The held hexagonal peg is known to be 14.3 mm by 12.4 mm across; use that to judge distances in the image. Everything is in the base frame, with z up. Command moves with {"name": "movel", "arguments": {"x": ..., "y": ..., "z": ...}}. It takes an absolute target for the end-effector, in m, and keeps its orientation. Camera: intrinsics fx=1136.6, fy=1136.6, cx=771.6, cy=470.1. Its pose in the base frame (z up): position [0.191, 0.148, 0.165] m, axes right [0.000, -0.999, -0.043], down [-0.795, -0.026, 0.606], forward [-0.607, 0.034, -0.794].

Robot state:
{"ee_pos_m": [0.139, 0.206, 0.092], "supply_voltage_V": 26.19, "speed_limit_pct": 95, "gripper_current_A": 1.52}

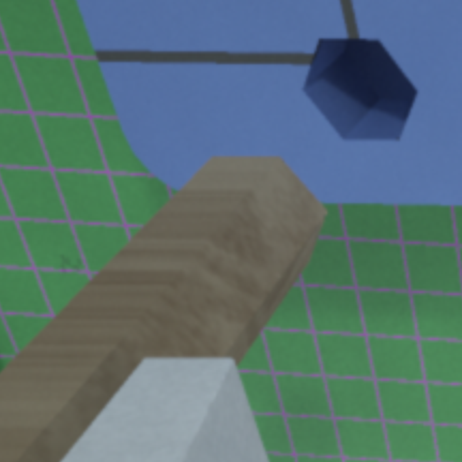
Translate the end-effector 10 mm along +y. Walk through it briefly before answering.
Now at [0.139, 0.206, 0.092]
Move by [0.000, 0.010, 0.000]
x: 0.139 + 0.000 = 0.139
y: 0.206 + 0.010 = 0.216
z: 0.092 + 0.000 = 0.092
=> {"name": "movel", "arguments": {"x": 0.139, "y": 0.216, "z": 0.092}}
